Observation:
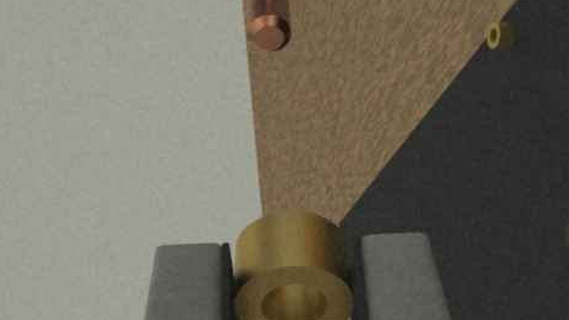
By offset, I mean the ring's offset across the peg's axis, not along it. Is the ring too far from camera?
No
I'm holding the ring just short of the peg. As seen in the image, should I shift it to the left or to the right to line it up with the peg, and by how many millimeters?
To the left, 2 mm
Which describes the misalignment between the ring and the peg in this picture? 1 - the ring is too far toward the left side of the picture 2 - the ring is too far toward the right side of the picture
2
